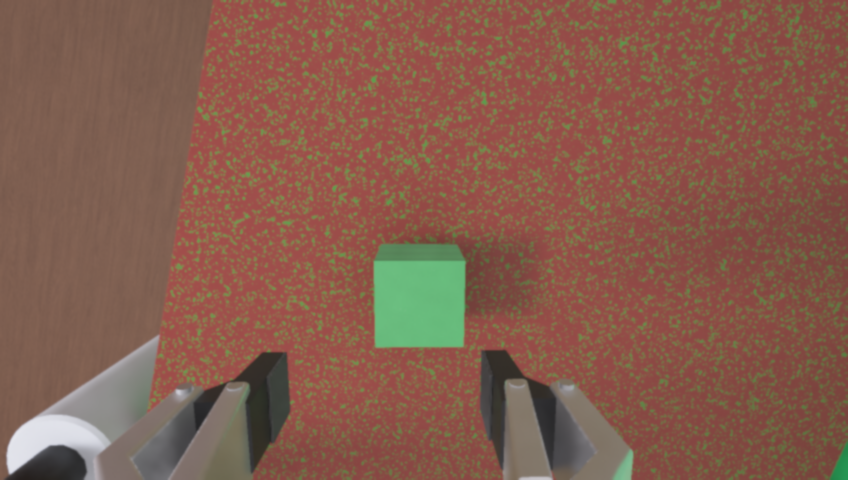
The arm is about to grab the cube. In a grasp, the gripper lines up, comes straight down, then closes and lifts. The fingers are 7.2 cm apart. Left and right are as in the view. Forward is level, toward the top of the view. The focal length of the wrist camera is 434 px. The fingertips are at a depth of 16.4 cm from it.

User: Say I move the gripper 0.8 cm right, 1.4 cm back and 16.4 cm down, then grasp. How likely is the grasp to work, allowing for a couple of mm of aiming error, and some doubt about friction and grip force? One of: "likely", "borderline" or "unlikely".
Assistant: borderline

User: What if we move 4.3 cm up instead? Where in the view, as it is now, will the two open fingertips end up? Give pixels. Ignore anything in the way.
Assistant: (244, 458) and (502, 455)

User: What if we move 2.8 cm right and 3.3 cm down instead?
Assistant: (373, 343) and (532, 342)
